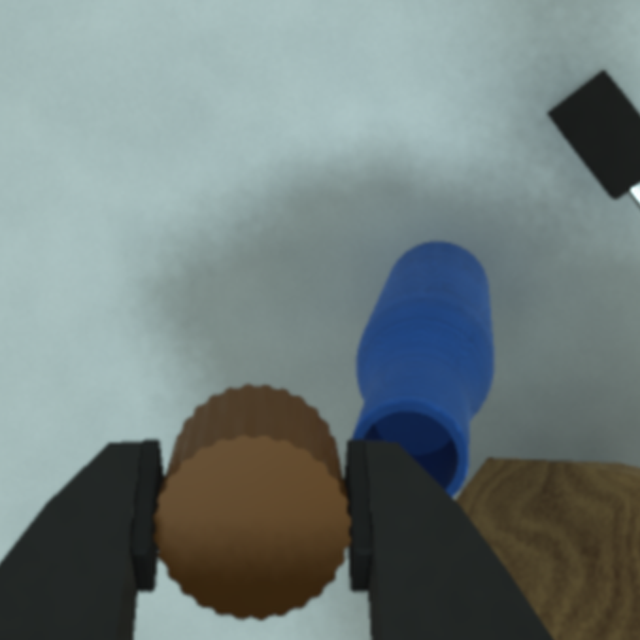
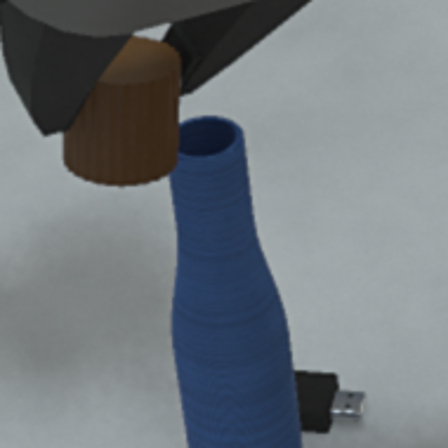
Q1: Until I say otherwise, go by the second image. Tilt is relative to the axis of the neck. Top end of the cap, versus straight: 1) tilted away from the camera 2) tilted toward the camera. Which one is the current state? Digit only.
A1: 1
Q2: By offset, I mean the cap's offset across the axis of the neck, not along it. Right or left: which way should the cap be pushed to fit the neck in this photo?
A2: It should be pushed to the right.
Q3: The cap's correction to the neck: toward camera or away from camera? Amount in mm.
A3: Away from camera, 9.8 mm.
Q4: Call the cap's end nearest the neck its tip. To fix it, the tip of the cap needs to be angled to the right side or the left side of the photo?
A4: It needs to be angled to the right side.
